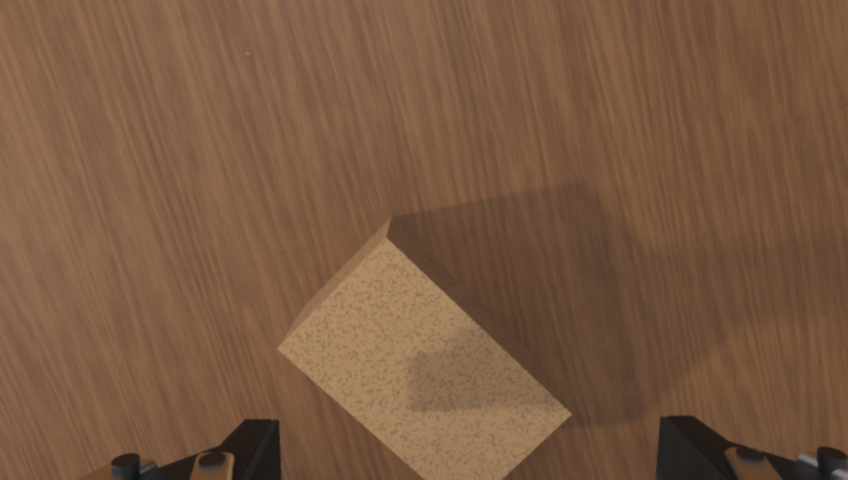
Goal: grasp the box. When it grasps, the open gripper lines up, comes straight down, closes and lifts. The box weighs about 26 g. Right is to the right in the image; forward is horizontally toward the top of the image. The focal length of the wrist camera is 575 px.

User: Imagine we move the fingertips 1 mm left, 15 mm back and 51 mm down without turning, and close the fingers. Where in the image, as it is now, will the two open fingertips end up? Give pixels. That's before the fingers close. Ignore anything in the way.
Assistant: (315, 407) and (579, 405)

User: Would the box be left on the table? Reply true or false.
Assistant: true

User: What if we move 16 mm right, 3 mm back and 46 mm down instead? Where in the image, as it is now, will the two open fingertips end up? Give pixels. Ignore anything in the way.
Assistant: (369, 375) and (643, 374)

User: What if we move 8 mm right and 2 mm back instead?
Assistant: (319, 458) and (693, 454)

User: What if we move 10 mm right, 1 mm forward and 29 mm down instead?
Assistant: (342, 391) and (647, 388)

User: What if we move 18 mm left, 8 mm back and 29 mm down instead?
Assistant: (237, 422) and (543, 419)

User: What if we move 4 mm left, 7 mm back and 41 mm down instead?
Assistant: (300, 399) and (582, 397)
